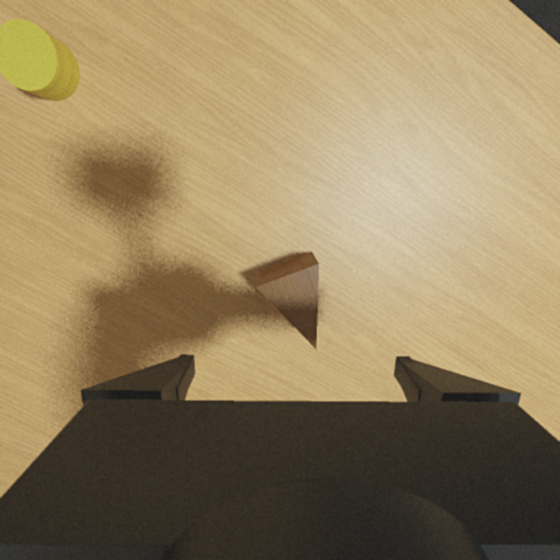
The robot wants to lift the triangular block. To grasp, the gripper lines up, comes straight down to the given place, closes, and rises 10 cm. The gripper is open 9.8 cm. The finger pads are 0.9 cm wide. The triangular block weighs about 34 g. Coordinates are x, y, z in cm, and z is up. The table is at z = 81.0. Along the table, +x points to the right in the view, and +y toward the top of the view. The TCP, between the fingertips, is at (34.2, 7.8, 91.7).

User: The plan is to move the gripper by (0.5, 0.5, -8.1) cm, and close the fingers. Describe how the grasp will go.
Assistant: It's held firmly, and lifts cleanly.

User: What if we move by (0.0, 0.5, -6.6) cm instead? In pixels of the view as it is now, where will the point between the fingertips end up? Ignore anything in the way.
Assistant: (289, 308)

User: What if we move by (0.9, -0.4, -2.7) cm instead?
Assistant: (308, 346)
